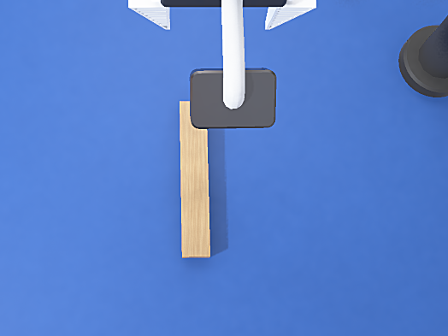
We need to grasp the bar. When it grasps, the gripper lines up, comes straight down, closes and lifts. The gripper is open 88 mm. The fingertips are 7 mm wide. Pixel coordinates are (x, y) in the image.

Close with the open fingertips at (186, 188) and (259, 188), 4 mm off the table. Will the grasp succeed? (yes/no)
no
